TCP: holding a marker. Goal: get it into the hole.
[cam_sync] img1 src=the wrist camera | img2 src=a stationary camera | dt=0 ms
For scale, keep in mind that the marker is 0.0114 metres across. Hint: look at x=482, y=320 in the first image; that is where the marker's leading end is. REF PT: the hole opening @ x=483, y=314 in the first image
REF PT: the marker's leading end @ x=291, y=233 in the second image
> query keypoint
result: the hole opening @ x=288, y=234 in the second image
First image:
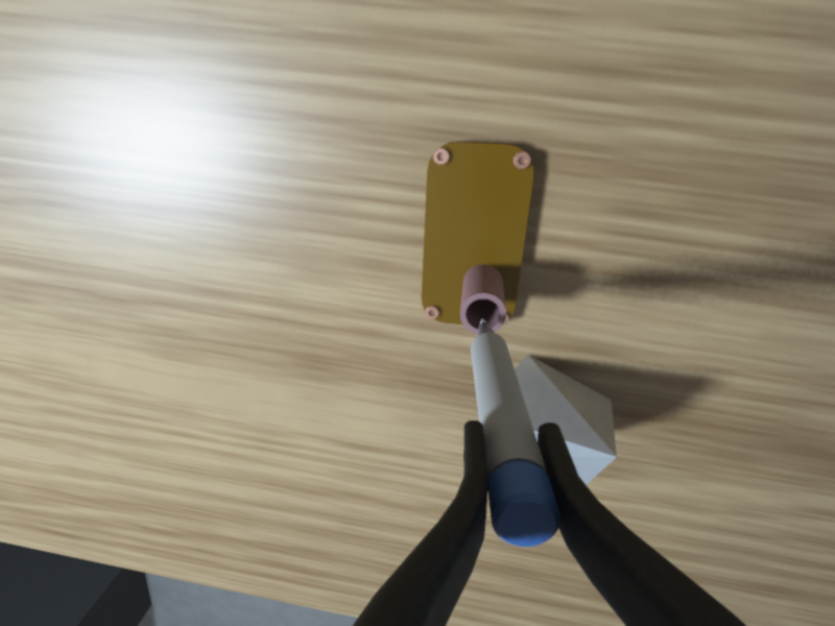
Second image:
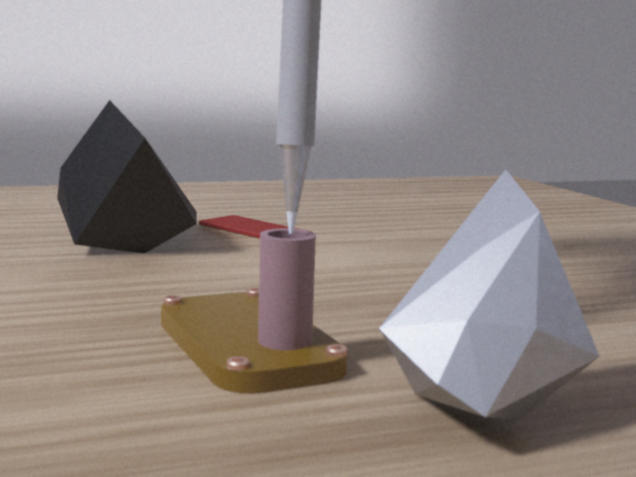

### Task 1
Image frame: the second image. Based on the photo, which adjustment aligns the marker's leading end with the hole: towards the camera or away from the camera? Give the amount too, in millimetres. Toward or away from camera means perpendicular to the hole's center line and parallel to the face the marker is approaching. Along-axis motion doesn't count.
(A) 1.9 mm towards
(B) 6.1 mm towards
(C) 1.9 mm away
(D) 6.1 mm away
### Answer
C

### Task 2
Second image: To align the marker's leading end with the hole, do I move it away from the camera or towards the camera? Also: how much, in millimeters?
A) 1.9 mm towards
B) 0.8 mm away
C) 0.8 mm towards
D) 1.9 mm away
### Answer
D

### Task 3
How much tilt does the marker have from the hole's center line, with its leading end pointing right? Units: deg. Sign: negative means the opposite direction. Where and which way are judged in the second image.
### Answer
-1

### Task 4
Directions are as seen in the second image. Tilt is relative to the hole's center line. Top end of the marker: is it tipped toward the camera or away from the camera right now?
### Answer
away

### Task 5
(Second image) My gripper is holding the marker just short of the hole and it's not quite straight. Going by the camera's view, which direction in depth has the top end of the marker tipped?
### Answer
Away from the camera
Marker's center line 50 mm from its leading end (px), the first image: x=496, y=384
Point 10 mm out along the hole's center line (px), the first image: x=483, y=326
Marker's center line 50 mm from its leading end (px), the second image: x=299, y=65
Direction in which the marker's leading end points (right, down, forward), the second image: [-0.05, 0.99, 0.11]
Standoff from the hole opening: 0.6 mm
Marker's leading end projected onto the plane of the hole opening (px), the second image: x=291, y=235
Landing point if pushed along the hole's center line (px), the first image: x=482, y=319

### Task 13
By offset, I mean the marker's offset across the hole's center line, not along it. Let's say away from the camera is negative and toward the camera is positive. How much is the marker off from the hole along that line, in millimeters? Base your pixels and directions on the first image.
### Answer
-2.1 mm

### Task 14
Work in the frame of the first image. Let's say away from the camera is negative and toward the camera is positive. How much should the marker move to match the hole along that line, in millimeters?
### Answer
+2.1 mm
